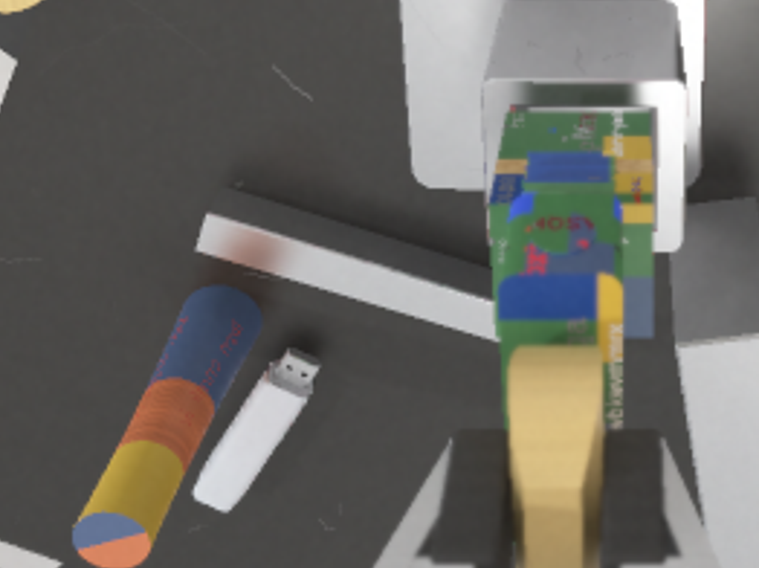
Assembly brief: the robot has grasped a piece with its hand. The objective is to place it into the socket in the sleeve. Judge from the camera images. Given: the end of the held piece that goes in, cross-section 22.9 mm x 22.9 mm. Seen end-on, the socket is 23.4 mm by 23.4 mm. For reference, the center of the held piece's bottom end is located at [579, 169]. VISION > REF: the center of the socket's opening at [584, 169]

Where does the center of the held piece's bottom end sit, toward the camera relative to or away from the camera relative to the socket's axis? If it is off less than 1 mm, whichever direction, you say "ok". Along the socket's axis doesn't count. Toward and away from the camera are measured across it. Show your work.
Tip at [579, 169], socket at [584, 169]
Gap along the axis ≈ 8.3 mm
Pushed straight in, it lands at [581, 141]
Its miss has a component of 27.4 px toward the camera
Scale that way ≈ 5.01 px/mm
Offset = 27.4 / 5.01 = 5.5 mm
So: toward
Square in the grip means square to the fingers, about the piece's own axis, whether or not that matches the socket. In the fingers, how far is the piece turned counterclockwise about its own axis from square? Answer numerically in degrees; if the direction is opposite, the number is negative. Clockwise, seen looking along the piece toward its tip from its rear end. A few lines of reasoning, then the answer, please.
Across its tip, its midline runs from [513, 169] to [645, 169]
Square in the fingers, that would run from [513, 169] to [645, 169]
So it's rolled about 0°
So: 0
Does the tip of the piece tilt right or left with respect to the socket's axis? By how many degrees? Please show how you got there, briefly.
Tip at [579, 169]
50 mm back along its center line: [564, 405]
If it were straight, that would be at [562, 405]
The difference has a component of 1.3 px right
At about 8.27 px/mm, that's 1.3 / 8.27 = 0.2 mm
Its rear end leans asin(0.2 / 50) = 0° that way
So: 0°
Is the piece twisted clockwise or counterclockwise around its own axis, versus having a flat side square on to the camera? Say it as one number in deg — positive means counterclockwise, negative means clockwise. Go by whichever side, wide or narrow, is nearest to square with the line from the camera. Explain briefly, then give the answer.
Across its tip, its midline runs from [513, 169] to [645, 169]
Square to the camera, that would run from [513, 165] to [645, 173]
So it's rolled about 4° counterclockwise
So: 4
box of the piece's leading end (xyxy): [510, 111, 645, 225]
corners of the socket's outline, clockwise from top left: [515, 109], [653, 110], [651, 226], [519, 226]
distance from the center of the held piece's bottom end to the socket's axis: 5.5 mm
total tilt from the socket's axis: 0°
